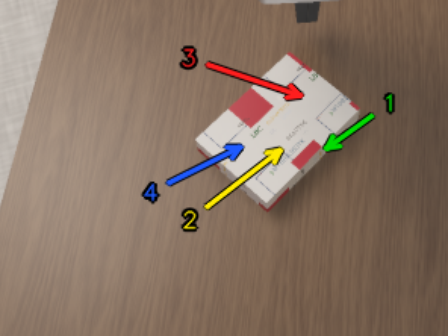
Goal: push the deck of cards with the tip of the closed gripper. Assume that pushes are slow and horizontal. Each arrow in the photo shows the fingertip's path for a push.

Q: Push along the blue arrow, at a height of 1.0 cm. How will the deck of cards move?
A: It slides along with almost no turn.
